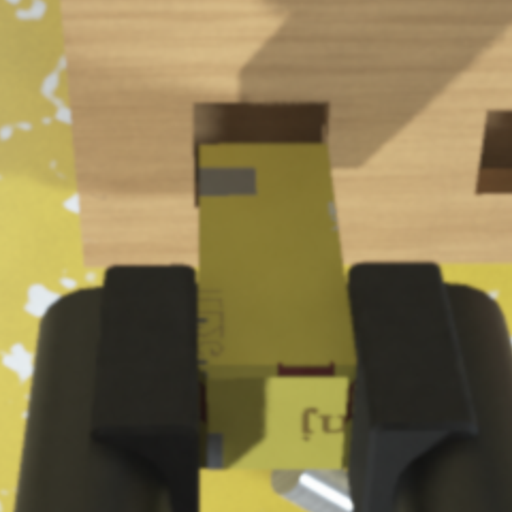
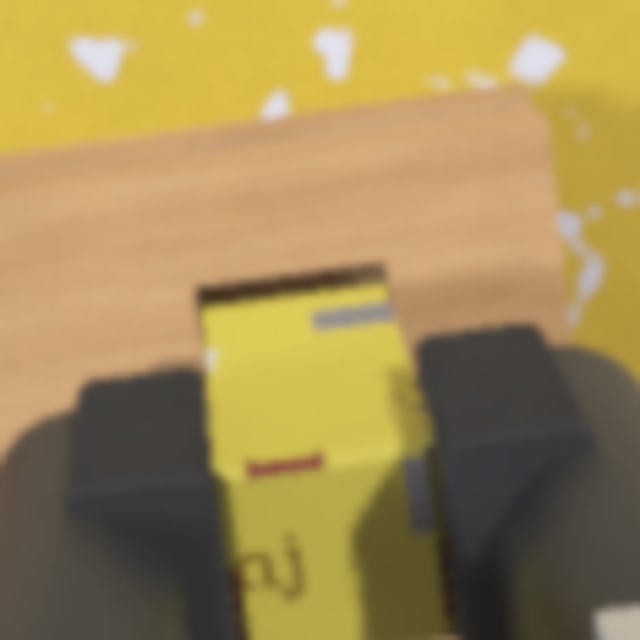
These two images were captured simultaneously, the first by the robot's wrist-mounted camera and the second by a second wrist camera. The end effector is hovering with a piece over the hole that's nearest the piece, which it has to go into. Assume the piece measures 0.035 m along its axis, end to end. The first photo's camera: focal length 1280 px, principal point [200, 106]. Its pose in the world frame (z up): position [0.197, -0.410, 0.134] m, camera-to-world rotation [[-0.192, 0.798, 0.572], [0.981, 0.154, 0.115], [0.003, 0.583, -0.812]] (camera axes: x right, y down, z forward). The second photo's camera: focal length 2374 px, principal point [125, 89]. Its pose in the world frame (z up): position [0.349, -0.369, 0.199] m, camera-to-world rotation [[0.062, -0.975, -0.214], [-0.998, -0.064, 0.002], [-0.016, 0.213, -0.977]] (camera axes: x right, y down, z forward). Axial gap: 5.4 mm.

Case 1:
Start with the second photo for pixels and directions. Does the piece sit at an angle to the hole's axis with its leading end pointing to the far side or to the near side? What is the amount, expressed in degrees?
0.3° to the near side
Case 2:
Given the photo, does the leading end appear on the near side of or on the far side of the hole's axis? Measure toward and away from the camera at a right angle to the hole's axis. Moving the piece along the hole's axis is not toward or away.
Near side
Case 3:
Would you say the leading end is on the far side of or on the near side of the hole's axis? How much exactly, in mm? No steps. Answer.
1 mm to the near side
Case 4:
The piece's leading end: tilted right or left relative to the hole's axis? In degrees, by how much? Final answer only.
0.3° left
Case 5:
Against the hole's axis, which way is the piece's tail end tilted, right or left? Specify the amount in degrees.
0.3° right
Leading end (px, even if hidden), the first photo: [262, 189]
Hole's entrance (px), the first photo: [260, 156]
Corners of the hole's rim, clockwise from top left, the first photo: [192, 102], [329, 101], [323, 206], [194, 207]
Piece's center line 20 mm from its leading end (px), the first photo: [269, 313]
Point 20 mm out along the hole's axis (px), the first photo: [268, 272]
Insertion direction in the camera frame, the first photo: [0.00, -0.58, 0.81]
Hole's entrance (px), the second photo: [301, 365]
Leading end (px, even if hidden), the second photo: [304, 379]
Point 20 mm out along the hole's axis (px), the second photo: [317, 454]
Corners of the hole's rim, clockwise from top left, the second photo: [192, 286], [386, 260], [409, 443], [218, 467]
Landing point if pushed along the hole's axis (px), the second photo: [300, 357]
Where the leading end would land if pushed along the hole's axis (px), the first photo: [260, 160]
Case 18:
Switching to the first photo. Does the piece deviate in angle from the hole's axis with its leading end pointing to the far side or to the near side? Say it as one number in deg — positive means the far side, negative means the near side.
0.3
